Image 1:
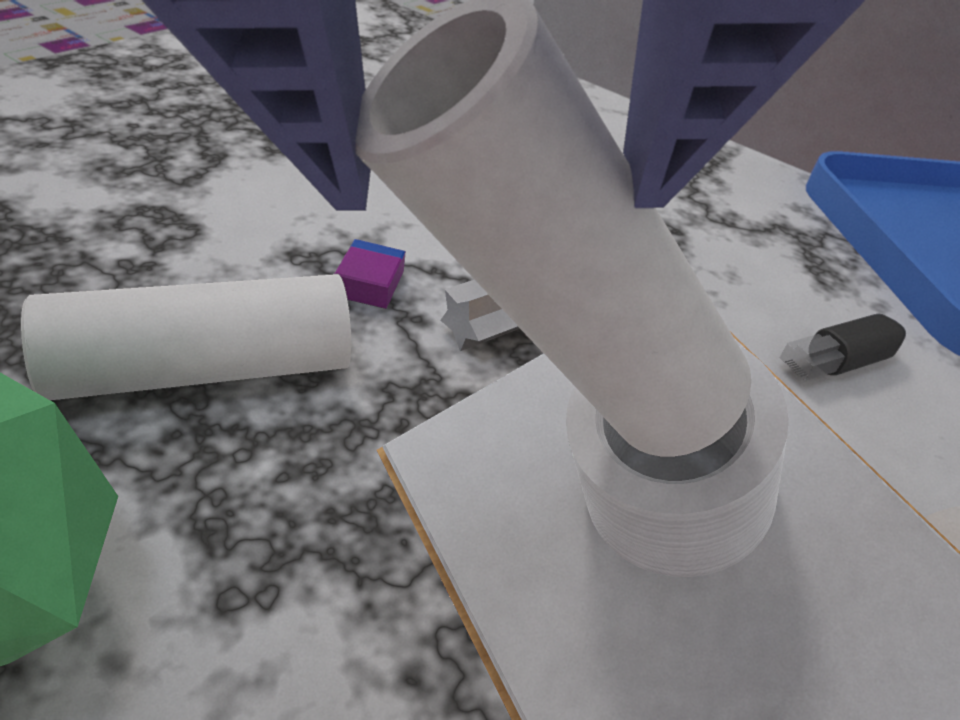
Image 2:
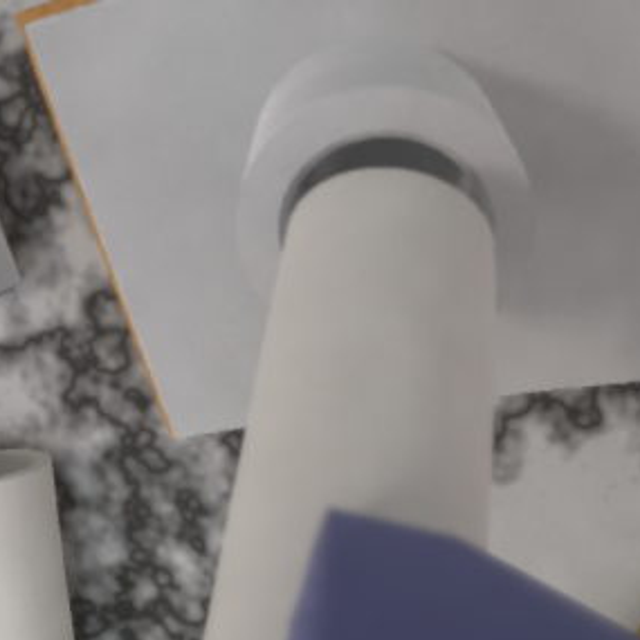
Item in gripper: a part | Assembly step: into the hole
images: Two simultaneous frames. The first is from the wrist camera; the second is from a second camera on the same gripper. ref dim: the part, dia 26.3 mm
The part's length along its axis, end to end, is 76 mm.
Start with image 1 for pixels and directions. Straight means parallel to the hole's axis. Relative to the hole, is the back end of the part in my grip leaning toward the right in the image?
No
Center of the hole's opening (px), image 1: (672, 414)
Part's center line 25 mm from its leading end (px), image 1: (620, 315)
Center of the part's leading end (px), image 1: (678, 390)

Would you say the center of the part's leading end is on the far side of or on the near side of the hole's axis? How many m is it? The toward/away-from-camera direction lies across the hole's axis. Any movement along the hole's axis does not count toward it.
0.0005 m to the far side

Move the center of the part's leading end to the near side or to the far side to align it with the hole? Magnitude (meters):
0.0005 m to the near side
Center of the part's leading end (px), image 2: (390, 247)

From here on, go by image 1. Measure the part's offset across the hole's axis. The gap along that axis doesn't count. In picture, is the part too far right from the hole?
Yes

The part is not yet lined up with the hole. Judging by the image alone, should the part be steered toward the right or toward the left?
Toward the left
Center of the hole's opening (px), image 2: (387, 231)
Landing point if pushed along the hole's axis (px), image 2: (387, 223)
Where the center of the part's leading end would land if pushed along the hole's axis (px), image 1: (679, 412)
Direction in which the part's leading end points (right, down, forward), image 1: [0.54, 0.51, 0.66]
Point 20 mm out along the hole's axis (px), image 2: (395, 305)
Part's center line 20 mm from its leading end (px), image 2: (377, 370)
